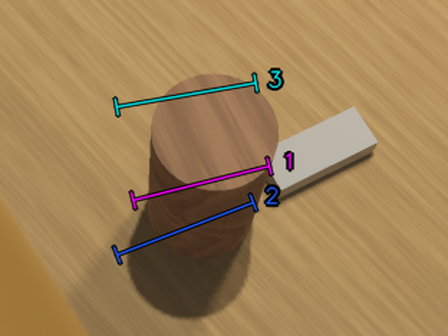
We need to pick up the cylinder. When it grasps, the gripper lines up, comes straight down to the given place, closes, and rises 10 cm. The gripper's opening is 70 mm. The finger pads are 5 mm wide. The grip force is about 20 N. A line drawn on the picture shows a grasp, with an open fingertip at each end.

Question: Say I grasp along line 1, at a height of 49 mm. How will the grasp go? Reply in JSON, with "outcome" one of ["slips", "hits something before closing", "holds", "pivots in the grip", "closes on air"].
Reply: {"outcome": "holds"}
